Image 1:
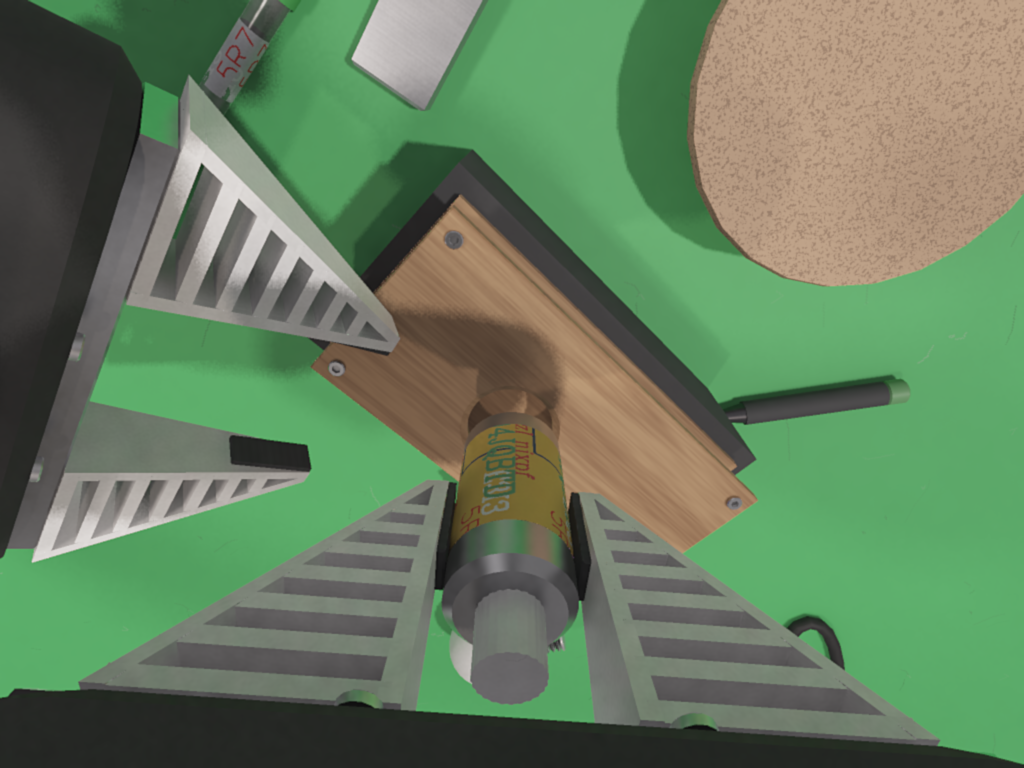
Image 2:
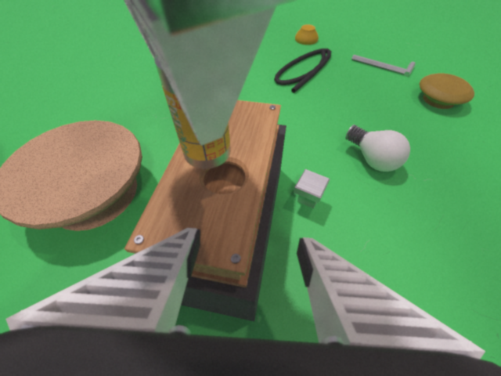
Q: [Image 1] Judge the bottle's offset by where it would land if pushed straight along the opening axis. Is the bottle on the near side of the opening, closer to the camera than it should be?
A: Yes

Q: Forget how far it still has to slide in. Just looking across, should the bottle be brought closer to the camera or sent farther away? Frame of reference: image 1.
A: farther away

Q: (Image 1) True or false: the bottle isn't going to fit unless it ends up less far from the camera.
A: False
